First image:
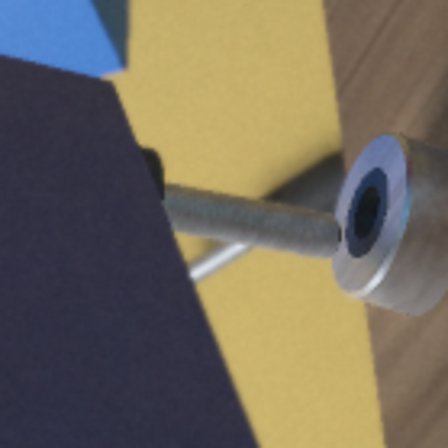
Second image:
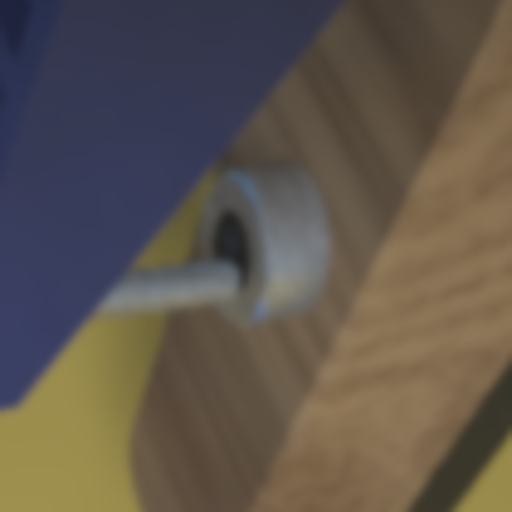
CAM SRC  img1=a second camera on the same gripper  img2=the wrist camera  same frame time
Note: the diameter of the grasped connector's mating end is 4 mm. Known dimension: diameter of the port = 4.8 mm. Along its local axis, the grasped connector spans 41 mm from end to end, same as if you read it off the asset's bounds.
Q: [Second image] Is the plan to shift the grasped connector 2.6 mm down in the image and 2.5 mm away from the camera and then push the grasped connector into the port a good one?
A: No. That move goes the wrong way. Swing the grasped connector's back end 6 degrees down in the image and 7 degrees away from the camera, pivoting on its tip. Move the grasped connector 2.6 mm up in the image and 2.5 mm away from the camera. Then slide it straight in.
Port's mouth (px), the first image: (367, 212)
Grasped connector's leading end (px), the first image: (333, 237)
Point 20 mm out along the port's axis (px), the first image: (149, 146)
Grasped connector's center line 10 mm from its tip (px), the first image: (229, 218)
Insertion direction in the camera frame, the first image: [0.94, 0.30, 0.13]
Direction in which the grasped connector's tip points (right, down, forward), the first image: [0.94, 0.22, 0.26]
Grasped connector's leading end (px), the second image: (232, 280)
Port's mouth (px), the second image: (231, 251)
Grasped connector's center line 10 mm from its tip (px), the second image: (134, 291)
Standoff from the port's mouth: 1.5 mm
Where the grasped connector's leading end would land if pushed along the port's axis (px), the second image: (246, 277)
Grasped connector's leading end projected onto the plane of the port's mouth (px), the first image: (348, 242)
